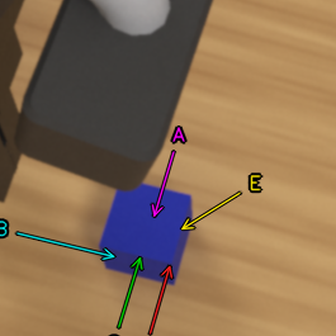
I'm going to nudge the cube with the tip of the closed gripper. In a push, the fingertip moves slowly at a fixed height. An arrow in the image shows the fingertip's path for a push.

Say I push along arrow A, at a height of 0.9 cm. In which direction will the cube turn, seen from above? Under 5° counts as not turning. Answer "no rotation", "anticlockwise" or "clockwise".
no rotation
